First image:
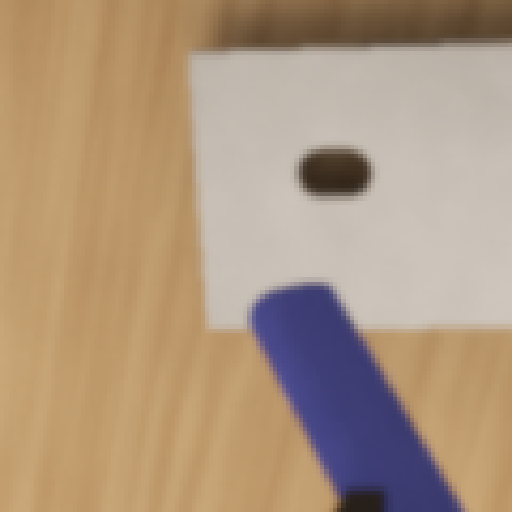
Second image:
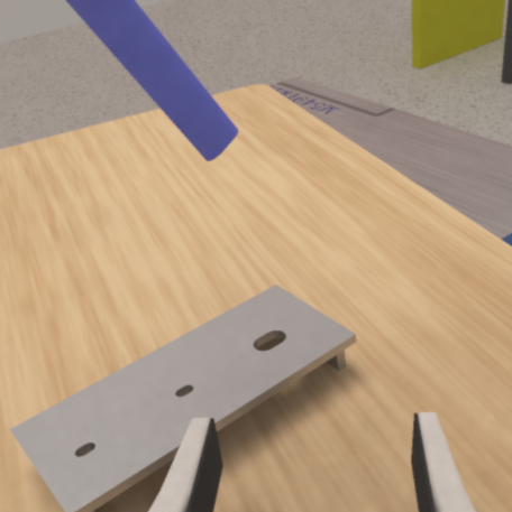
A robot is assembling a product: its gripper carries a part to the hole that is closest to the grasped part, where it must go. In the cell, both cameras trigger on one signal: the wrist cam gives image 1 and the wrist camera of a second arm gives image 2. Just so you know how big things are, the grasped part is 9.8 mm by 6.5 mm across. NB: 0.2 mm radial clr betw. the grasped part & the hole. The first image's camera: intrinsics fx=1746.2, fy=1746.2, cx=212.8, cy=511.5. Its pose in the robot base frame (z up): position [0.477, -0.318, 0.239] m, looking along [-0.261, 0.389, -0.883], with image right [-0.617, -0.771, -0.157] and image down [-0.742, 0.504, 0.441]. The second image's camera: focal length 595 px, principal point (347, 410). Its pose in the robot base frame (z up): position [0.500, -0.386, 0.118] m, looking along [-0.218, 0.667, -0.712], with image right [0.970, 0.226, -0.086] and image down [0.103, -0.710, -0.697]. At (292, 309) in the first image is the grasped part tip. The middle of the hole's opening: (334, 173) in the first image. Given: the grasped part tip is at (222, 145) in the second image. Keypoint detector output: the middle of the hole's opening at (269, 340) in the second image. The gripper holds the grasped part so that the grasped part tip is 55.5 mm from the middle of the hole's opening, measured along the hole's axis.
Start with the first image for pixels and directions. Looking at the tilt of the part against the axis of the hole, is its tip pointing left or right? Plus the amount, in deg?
28° left
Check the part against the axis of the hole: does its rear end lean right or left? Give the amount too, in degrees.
28° right
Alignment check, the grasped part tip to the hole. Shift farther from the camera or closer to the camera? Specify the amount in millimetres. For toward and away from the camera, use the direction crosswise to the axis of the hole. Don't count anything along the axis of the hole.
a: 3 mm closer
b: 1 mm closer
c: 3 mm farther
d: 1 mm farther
d
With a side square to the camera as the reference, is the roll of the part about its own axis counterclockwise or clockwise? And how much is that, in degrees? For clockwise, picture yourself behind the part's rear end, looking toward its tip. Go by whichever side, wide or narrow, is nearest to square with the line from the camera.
22° clockwise
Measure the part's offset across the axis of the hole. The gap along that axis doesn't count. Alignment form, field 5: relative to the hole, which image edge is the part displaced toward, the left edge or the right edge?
Right edge
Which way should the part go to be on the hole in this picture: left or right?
left
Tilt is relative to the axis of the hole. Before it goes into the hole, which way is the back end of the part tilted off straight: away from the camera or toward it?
The back end is tilted 7° away from the camera.
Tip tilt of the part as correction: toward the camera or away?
As correction, the tip should be tilted 7° away from the camera.
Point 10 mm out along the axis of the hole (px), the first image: (327, 194)
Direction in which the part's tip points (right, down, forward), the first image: [-0.27, -0.64, 0.72]
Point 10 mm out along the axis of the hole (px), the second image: (263, 311)
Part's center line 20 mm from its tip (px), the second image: (152, 62)
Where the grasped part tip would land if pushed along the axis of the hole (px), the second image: (268, 343)
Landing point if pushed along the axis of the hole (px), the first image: (342, 166)
